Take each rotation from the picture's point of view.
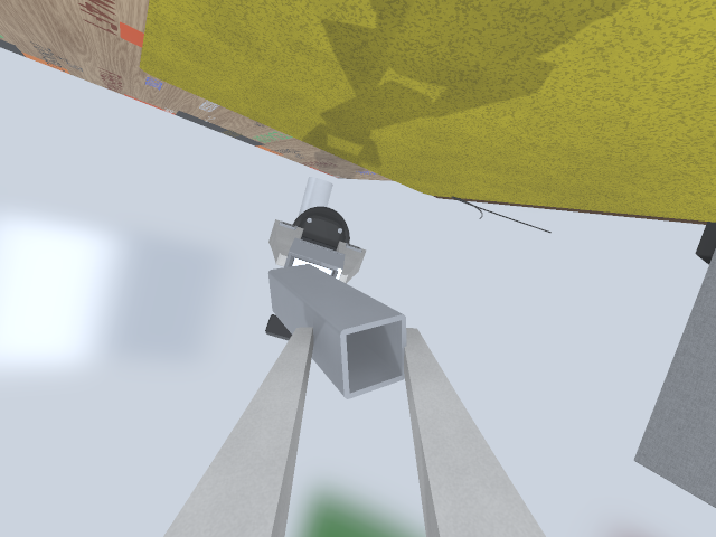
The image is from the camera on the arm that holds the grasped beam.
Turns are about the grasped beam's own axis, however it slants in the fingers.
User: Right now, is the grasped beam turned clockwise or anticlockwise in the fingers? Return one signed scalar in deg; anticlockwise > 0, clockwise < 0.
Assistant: 4
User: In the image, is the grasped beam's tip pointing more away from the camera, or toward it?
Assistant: Away
